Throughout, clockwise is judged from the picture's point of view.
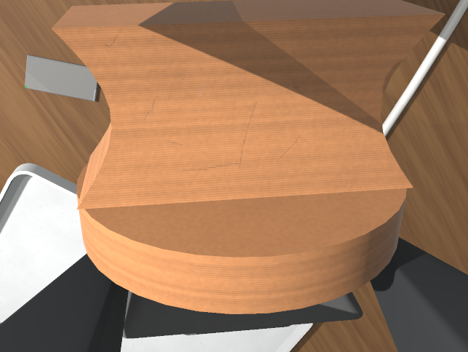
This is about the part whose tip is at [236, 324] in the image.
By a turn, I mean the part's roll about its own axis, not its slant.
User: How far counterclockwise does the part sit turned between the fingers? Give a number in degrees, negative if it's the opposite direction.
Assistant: 5
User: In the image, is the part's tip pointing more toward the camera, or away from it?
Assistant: Away
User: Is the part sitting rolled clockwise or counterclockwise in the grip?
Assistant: Counterclockwise
